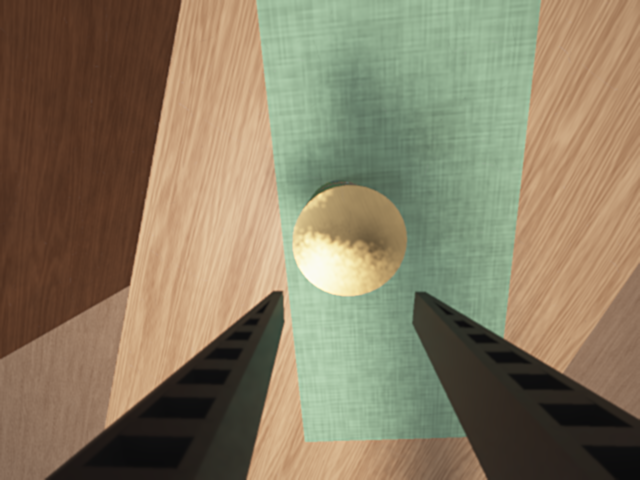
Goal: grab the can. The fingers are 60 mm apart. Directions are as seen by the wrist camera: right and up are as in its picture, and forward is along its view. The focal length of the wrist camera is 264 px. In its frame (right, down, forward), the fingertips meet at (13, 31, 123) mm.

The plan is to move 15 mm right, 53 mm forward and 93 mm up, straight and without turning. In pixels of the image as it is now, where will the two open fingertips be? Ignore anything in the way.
(317, 148) and (408, 147)

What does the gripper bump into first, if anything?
The can

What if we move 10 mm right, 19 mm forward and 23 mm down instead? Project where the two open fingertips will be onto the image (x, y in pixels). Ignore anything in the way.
(308, 340) and (419, 341)

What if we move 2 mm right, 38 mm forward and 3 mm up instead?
(295, 285) and (394, 285)

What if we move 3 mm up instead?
(284, 300) and (413, 300)

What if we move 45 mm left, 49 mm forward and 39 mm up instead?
(226, 227) and (317, 227)

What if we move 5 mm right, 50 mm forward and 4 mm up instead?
(301, 280) and (393, 281)

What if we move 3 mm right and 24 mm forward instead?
(295, 296) and (403, 296)

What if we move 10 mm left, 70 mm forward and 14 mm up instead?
(283, 262) and (365, 263)
